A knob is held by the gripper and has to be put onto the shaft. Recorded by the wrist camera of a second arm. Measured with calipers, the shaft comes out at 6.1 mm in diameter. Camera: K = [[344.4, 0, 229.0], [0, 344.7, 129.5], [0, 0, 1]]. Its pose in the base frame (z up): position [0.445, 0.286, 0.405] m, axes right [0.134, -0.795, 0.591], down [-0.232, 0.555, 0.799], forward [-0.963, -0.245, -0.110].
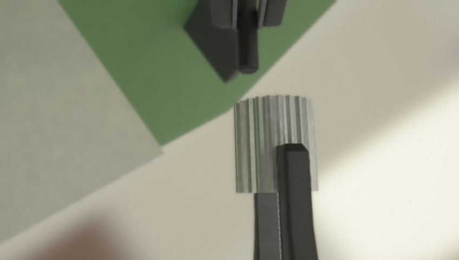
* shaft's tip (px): x=248, y=71
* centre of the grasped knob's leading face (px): x=272, y=105
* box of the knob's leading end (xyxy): [236, 95, 309, 112]
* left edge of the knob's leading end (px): x=236, y=106
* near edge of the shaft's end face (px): x=247, y=68
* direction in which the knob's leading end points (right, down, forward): [-0.03, -0.99, 0.17]
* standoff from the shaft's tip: 9 mm
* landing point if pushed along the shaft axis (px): x=271, y=72
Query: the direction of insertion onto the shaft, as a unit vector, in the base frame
[0.04, -0.58, -0.81]
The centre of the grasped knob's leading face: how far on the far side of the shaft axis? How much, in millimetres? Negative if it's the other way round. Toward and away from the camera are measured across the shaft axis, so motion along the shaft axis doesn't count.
2
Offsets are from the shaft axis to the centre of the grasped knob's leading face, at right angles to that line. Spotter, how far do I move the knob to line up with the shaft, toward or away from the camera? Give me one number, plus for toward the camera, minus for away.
+2 mm
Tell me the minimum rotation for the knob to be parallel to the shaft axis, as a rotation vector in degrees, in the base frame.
[-1, 1, -1]
